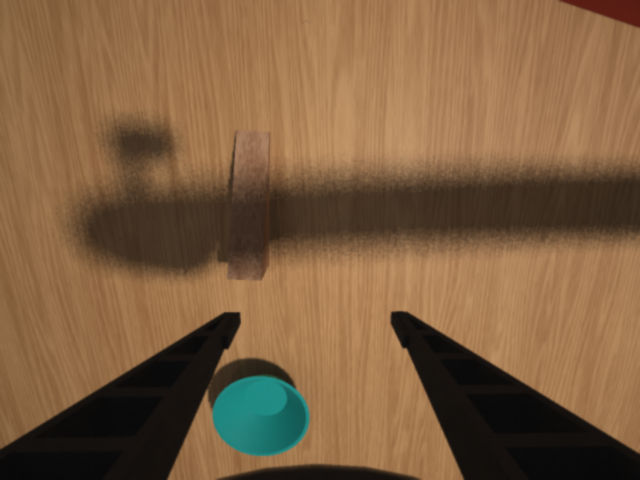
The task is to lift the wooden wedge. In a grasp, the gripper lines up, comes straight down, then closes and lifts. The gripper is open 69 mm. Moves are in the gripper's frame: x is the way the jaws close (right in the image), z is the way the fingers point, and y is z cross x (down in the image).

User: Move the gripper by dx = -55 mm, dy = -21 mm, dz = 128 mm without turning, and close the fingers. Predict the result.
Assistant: It's held firmly, and lifts cleanly.

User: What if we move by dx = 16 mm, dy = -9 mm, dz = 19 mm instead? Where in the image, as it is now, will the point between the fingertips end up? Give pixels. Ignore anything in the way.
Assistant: [347, 283]

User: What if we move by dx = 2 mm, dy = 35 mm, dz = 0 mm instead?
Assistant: [320, 381]

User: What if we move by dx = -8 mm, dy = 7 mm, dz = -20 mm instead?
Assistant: [295, 358]

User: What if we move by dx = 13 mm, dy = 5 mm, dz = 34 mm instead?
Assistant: [338, 296]
